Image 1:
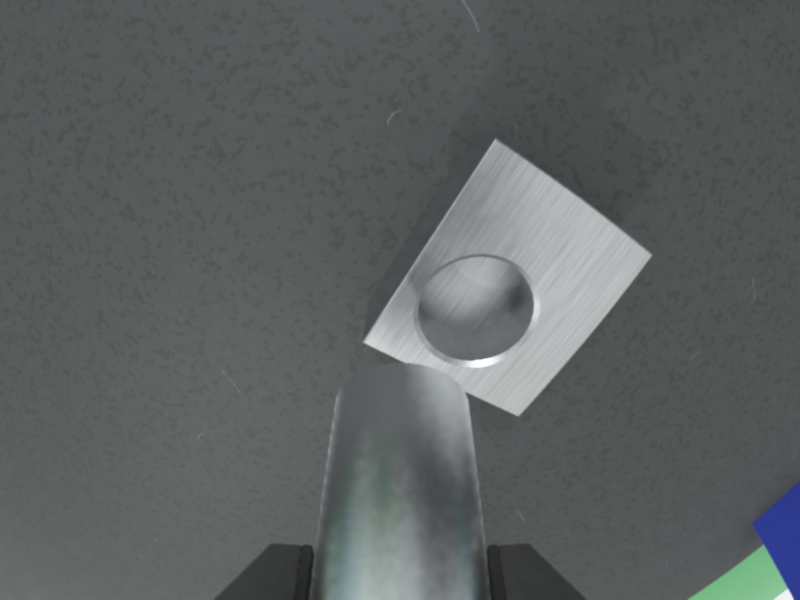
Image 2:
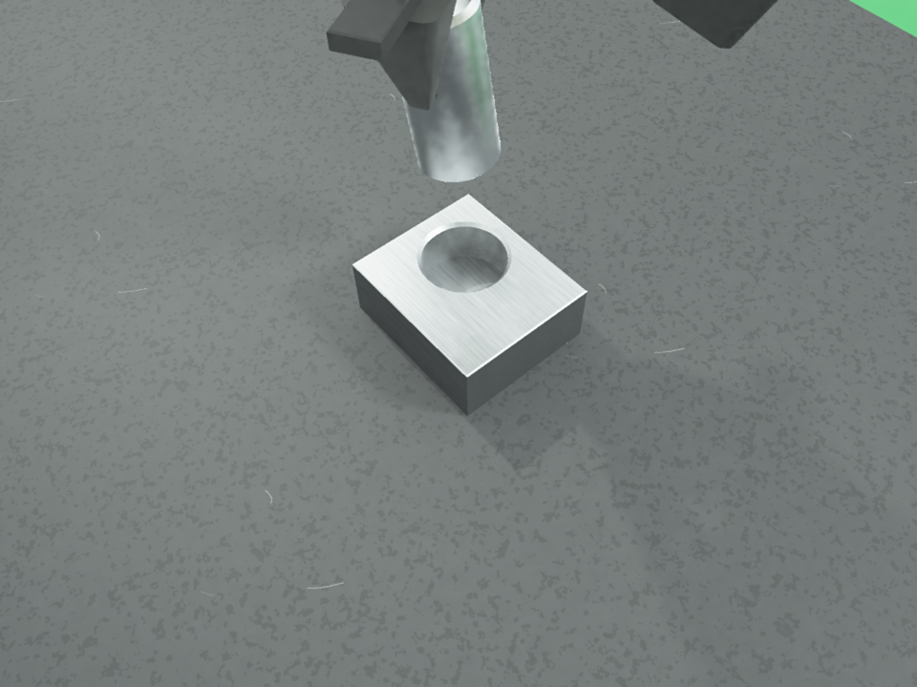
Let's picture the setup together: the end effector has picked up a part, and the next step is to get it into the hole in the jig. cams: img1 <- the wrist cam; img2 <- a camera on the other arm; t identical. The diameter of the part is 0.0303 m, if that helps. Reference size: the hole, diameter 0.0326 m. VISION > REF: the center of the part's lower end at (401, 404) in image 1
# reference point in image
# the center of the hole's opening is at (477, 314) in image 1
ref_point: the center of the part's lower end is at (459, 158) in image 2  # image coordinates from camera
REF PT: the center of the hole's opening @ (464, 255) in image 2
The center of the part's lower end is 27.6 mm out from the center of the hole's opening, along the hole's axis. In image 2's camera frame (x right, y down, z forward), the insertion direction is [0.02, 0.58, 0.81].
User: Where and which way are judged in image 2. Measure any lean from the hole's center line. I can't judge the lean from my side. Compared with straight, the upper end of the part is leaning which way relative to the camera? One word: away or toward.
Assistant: away
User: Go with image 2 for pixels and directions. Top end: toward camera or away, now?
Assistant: away
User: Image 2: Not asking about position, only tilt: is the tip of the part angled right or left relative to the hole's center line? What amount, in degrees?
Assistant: 8° right
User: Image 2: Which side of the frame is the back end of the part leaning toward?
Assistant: Left
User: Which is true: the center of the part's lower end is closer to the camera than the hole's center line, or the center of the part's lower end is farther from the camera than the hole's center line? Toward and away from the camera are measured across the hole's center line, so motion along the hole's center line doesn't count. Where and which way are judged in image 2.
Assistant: farther
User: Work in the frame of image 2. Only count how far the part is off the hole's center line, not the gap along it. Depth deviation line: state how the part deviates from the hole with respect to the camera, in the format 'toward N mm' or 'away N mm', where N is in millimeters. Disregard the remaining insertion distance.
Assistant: away 23 mm
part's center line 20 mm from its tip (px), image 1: (401, 477)
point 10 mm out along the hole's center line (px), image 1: (483, 333)
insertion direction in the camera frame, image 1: [0.00, -0.45, 0.89]
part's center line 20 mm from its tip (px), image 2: (451, 111)
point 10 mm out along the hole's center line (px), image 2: (464, 237)
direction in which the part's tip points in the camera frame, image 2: [0.15, 0.62, 0.77]
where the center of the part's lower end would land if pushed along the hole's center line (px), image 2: (460, 212)
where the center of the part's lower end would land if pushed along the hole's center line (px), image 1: (401, 341)
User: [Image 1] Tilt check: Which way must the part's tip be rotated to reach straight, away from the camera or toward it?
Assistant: The tip must be rotated 8° away from the camera.
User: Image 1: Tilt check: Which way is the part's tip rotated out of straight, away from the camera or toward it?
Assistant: The tip is rotated 8° toward the camera.
